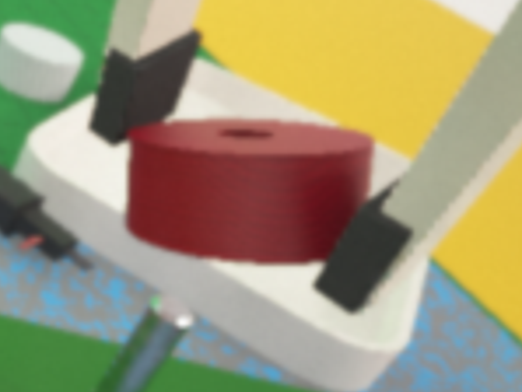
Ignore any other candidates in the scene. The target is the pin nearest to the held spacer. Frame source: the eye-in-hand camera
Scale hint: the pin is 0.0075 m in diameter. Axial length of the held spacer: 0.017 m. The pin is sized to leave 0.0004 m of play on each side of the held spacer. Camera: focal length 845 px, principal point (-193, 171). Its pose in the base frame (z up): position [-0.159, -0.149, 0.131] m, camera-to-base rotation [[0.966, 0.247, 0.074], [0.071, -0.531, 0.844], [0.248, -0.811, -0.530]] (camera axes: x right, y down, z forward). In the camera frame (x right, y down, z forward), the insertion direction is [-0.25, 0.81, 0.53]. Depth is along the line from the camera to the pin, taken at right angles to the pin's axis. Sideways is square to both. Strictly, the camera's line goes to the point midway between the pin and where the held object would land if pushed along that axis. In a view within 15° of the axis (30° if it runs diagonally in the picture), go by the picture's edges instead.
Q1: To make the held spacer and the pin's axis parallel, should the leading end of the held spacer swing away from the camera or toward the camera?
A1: Away

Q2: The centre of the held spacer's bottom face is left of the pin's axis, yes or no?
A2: No

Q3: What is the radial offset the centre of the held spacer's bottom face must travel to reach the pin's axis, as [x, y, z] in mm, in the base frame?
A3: [-2.9, -1.0, 0.0]

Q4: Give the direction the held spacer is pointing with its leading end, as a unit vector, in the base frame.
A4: [0.29, -0.34, -0.89]

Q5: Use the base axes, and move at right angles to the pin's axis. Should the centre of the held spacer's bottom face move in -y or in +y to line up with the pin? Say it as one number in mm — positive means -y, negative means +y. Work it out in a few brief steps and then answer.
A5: Move right ≈ -1.8 mm, along [0.82, -0.57, 0.00]
Move away from the camera ≈ -2.4 mm, along [0.57, 0.82, 0.00]
y: -1.8 × -0.57 + -2.4 × 0.82 = -0.9 mm
Answer: 0.9

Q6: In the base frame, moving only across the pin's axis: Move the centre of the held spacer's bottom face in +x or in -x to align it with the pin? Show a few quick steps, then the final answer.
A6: Move right ≈ -1.8 mm, along [0.82, -0.57, 0.00]
Move away from the camera ≈ -2.4 mm, along [0.57, 0.82, 0.00]
x: -1.8 × 0.82 + -2.4 × 0.57 = -2.8 mm
Answer: -x
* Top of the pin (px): (174, 307)
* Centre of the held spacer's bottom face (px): (237, 233)
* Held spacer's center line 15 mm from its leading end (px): (244, 143)
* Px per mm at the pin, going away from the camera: 2.9
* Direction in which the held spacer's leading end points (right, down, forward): [0.04, 0.98, 0.20]
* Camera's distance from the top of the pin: 16.2 cm
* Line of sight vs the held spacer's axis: 75°
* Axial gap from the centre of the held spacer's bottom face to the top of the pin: 16.9 mm
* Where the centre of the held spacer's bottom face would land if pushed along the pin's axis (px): (188, 307)
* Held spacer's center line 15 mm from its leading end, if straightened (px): (287, 158)
